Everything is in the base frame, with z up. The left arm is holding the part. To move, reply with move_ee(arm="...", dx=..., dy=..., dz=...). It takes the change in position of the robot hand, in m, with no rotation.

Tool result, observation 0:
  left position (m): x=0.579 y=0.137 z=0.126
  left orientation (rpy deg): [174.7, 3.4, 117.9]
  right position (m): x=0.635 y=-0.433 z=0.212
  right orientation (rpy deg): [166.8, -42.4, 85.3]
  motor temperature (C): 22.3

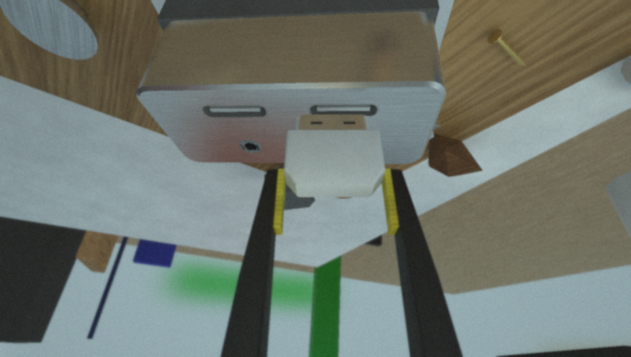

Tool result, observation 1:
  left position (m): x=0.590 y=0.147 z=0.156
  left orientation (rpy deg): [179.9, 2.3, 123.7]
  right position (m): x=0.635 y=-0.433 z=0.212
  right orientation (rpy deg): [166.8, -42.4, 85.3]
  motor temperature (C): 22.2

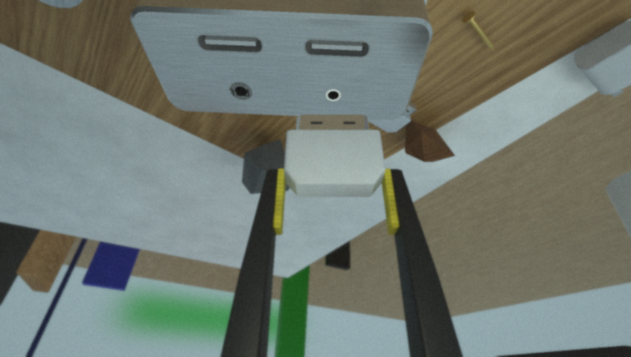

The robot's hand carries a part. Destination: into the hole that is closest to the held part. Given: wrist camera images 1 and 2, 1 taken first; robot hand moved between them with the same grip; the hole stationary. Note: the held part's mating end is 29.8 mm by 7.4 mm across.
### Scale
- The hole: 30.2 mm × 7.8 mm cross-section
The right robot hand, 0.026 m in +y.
move_ee(arm="right", dx=0.000, dy=0.026, dz=0.000)

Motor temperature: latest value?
22.2 C
